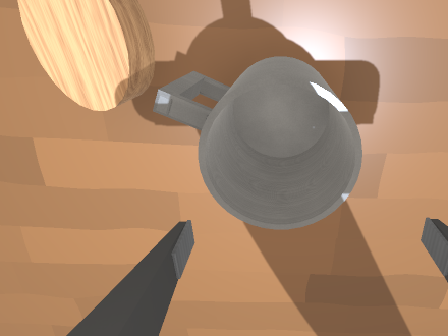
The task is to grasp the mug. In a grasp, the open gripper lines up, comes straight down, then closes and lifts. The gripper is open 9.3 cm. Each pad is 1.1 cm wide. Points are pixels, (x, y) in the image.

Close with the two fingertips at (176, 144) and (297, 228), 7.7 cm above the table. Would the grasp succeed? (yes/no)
no
